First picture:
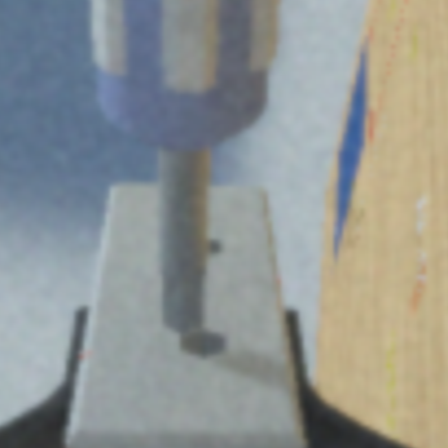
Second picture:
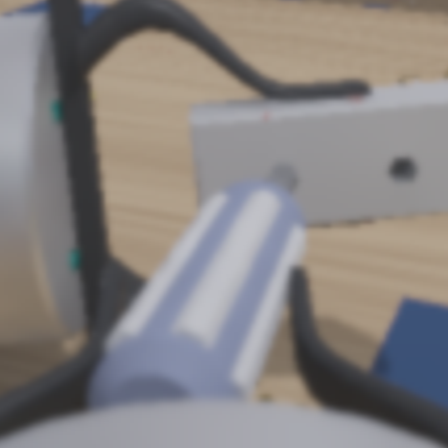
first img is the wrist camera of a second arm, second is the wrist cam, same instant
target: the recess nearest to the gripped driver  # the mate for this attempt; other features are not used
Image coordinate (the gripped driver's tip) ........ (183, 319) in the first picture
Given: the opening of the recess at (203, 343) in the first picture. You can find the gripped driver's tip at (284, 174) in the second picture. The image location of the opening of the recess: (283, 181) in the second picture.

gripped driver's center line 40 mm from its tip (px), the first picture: (183, 40)
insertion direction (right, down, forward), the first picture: [-0.02, 0.94, 0.33]
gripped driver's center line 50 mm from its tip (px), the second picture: (236, 264)
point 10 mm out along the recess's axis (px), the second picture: (286, 195)
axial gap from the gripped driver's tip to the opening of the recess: 3 mm
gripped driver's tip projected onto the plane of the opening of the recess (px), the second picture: (283, 169)
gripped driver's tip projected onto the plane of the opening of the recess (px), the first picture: (183, 342)
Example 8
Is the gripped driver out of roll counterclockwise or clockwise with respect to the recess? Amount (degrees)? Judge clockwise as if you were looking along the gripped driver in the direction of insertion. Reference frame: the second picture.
Hard to tell from this view: probably between 16.0° clockwise and 20.0° counterclockwise. A closer look or another angle would help.
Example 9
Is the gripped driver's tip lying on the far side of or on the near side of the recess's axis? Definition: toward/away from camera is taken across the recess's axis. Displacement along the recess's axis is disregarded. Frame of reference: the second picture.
near side
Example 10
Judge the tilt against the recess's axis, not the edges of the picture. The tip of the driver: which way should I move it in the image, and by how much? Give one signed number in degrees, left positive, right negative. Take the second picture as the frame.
13.0°
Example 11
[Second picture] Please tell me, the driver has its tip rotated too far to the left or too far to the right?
Too far to the right.
